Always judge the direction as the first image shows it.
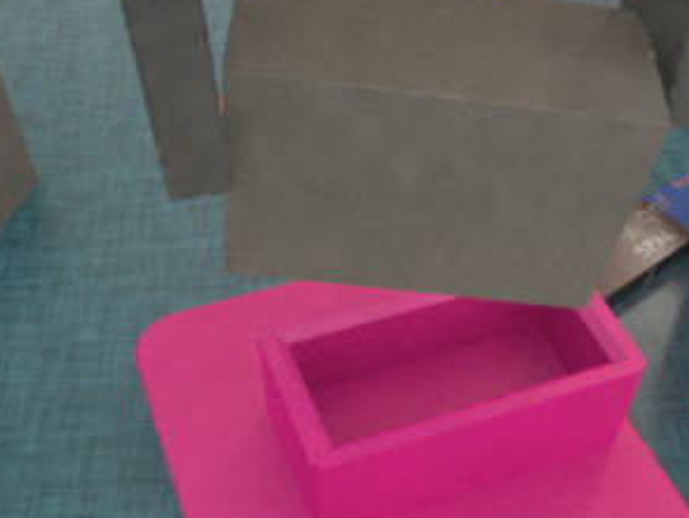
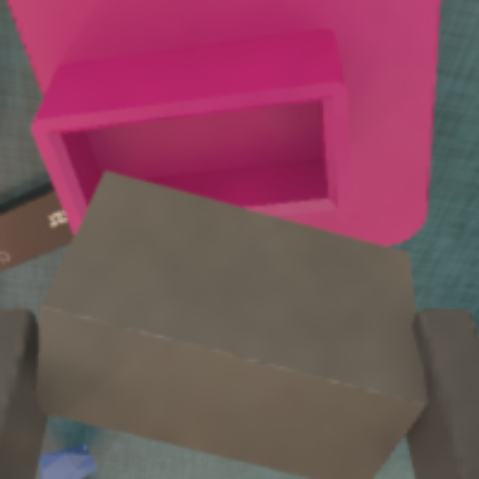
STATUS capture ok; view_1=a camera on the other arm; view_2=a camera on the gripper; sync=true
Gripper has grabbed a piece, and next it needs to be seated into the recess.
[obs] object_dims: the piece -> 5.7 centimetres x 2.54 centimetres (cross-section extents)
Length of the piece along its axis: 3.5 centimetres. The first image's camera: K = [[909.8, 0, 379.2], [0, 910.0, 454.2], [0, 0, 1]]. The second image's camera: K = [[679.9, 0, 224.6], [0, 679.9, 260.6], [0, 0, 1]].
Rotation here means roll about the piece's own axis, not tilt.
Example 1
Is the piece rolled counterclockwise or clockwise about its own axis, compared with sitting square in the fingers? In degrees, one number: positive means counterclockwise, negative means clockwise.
-13.3
